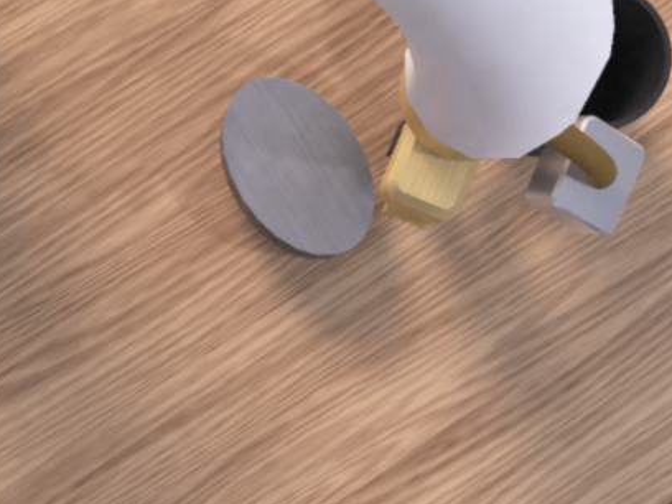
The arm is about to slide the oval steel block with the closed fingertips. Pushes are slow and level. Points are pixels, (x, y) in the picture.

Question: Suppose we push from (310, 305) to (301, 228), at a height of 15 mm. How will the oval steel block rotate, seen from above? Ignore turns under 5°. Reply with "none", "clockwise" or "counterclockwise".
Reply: none
